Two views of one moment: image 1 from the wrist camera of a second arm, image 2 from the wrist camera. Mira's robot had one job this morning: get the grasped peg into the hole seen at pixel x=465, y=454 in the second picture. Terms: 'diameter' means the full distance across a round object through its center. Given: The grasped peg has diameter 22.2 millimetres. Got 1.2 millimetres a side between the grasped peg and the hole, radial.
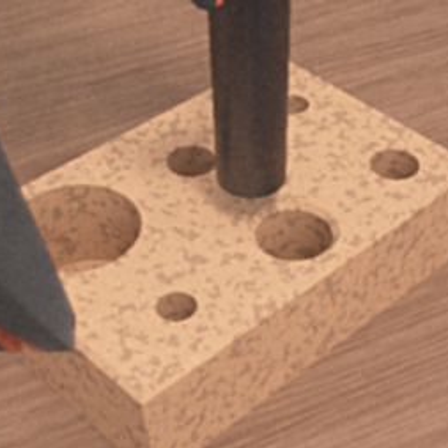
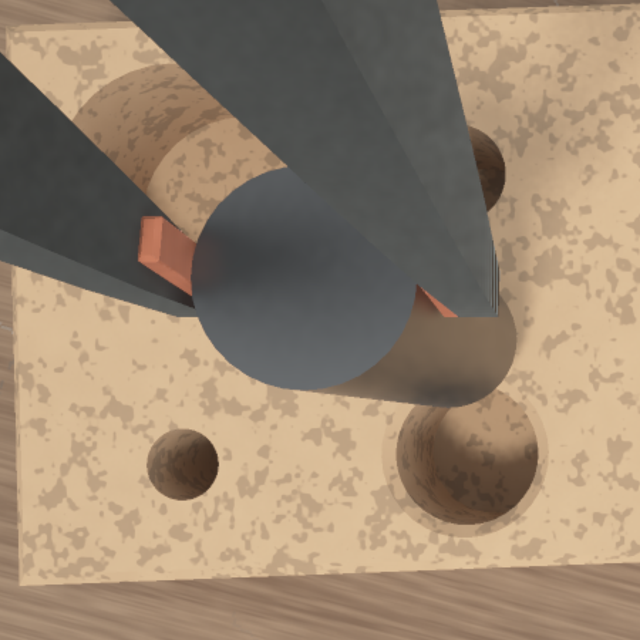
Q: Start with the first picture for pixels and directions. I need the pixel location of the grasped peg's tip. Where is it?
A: (251, 176)
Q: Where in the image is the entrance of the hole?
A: (294, 229)
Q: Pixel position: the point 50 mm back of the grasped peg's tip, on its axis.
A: (249, 21)
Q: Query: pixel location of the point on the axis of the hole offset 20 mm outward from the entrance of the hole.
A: (295, 176)
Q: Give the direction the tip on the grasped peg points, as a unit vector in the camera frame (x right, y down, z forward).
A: [-0.02, 0.61, 0.80]
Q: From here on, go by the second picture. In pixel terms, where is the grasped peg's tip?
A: (448, 339)
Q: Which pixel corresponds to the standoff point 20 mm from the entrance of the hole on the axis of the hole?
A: (441, 456)
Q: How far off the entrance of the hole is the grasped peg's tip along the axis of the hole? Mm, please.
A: 10.1 mm
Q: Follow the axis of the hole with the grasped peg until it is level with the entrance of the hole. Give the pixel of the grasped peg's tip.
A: (460, 344)
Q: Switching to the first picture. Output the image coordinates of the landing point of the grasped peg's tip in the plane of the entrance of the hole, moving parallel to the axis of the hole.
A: (251, 202)
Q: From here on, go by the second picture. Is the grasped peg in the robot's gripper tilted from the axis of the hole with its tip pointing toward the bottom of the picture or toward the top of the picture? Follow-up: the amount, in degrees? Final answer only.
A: 0°
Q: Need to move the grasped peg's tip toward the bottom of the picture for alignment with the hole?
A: yes
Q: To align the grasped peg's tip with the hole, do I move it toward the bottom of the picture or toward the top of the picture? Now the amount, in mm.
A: down, 18.8 mm
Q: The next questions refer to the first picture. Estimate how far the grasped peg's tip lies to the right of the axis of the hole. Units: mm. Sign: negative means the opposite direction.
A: -13.4
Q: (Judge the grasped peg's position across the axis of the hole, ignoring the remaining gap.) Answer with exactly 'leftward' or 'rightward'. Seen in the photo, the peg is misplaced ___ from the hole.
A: leftward
